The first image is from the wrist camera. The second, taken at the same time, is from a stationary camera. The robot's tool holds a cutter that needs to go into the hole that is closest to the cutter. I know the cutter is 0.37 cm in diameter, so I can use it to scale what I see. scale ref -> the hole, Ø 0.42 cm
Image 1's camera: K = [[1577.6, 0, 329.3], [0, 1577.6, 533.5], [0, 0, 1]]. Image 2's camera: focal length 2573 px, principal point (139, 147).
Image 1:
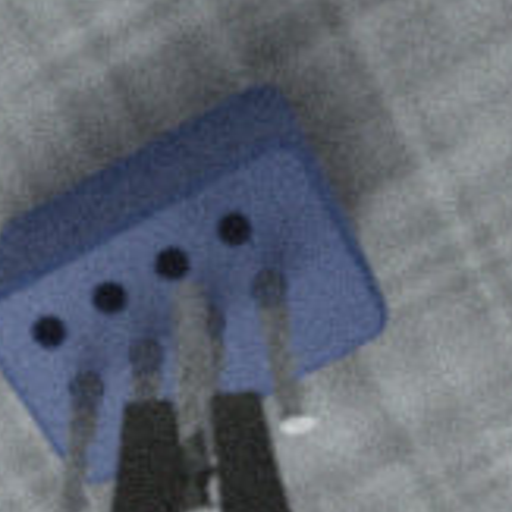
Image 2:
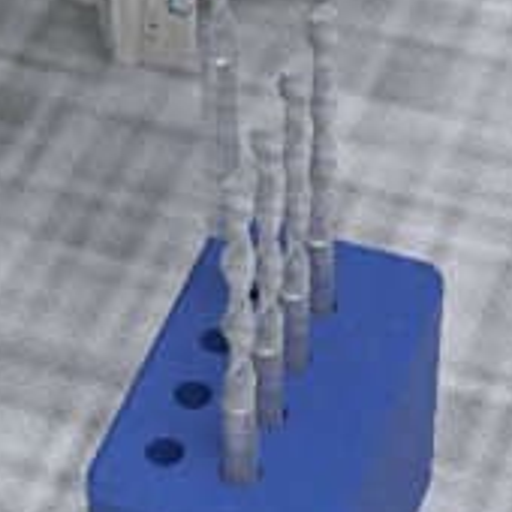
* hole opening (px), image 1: (172, 264)
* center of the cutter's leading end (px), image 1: (189, 294)
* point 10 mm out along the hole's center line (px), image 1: (173, 288)
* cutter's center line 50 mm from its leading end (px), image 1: (198, 470)
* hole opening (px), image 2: (220, 338)
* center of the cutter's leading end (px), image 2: (223, 229)
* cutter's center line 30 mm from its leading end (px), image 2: (218, 27)
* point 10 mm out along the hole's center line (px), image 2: (218, 278)
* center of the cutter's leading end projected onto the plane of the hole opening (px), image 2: (225, 326)
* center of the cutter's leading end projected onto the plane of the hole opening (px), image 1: (186, 255)

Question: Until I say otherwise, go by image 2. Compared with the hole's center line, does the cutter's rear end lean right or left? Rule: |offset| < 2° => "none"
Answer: none

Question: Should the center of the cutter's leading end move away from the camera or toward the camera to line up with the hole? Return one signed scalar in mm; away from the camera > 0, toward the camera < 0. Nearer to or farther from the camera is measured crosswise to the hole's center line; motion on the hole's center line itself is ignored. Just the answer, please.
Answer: -2.0

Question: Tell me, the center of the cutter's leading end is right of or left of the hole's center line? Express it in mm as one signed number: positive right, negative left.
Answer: +0.7

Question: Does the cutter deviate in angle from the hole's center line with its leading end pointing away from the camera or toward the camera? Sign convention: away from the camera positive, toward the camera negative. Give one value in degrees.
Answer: 0

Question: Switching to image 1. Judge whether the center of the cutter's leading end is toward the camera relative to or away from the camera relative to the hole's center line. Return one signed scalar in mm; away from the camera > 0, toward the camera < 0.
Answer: -1.0

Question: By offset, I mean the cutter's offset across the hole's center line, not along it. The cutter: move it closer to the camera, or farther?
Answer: Farther
